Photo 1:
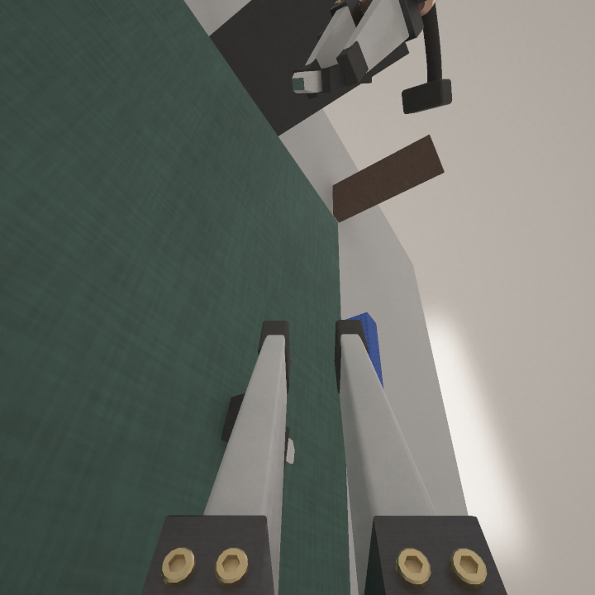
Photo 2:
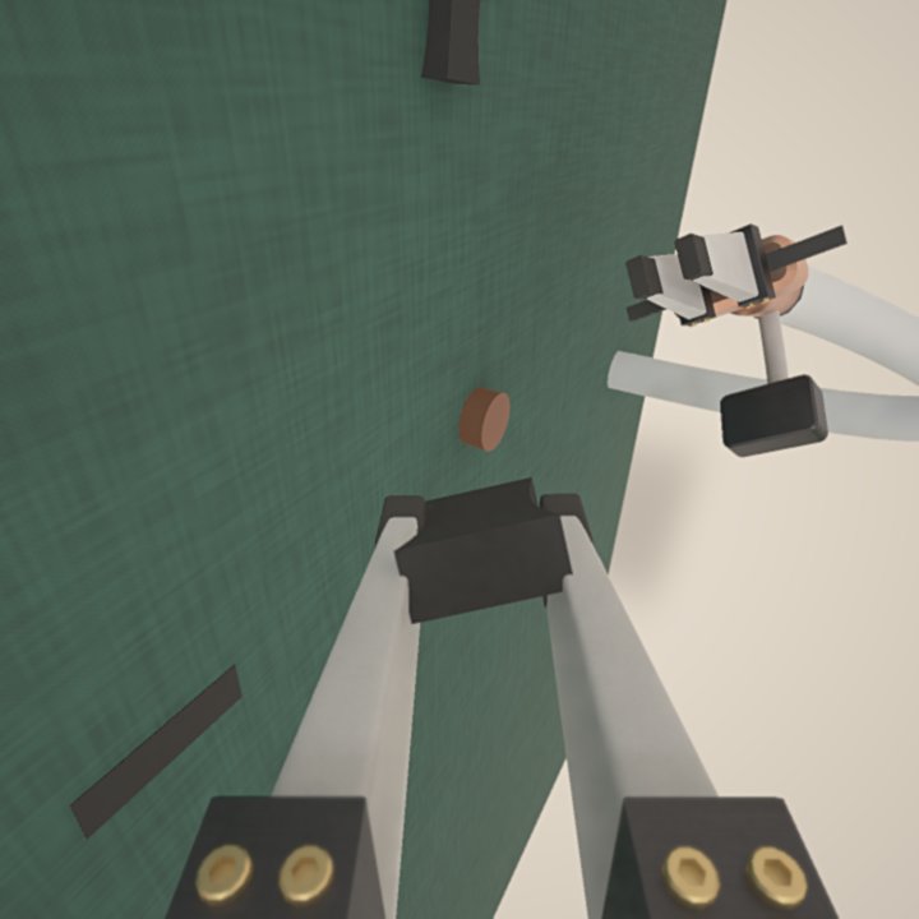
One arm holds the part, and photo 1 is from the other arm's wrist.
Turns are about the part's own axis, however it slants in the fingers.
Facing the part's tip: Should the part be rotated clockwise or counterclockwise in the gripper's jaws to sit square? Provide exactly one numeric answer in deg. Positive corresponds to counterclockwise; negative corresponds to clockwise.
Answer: 12
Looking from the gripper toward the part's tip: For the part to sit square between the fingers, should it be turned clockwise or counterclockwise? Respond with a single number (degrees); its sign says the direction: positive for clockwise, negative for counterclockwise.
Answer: 12
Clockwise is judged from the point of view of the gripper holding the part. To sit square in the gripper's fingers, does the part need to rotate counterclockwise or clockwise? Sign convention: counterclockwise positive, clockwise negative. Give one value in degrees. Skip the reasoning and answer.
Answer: -12
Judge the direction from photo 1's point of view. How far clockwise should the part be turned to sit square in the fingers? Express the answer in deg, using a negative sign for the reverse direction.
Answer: -12
